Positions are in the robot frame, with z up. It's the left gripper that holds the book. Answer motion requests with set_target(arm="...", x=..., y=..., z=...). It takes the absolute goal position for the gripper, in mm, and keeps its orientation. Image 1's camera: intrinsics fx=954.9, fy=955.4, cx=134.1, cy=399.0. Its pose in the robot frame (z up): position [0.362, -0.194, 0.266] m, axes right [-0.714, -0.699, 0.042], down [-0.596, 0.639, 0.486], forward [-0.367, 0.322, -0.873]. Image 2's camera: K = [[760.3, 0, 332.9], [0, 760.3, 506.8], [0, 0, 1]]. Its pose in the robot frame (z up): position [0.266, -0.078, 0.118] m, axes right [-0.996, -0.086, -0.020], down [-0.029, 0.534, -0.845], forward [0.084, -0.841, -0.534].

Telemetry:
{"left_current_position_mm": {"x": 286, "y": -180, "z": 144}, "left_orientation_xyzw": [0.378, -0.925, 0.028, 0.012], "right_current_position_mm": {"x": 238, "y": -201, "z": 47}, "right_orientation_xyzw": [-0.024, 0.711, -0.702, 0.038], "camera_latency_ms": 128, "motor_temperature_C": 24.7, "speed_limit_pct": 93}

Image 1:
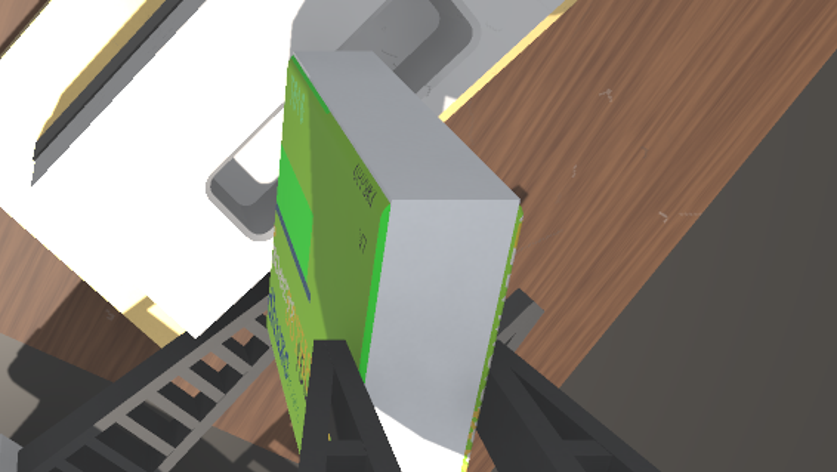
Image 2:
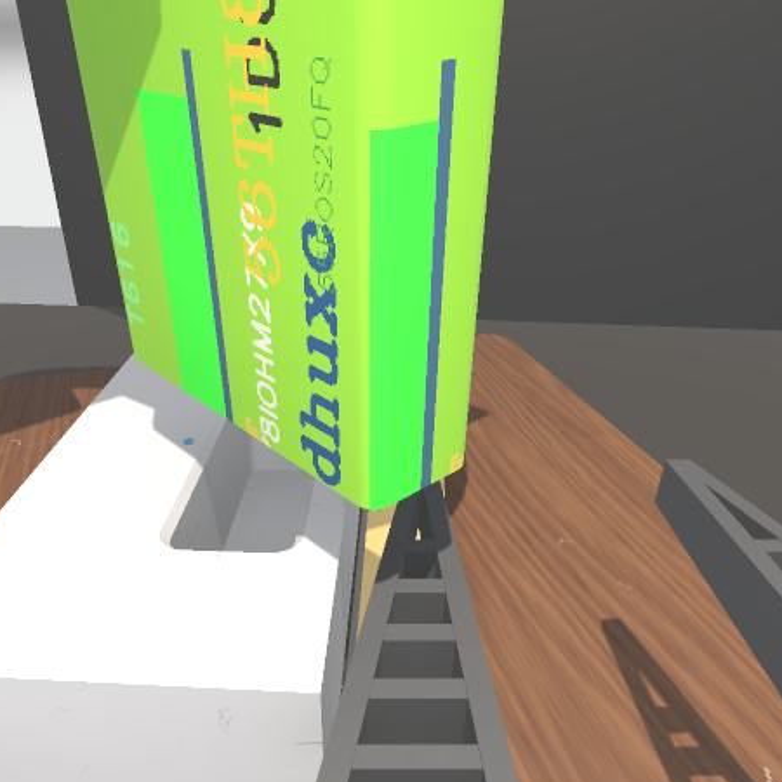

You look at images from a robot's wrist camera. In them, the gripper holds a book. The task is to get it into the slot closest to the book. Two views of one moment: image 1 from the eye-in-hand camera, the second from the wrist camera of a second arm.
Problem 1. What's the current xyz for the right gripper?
{"x": 238, "y": -201, "z": 47}
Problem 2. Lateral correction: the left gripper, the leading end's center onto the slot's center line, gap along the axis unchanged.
set_target(arm="left", x=292, y=-195, z=144)
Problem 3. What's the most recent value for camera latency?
128 ms
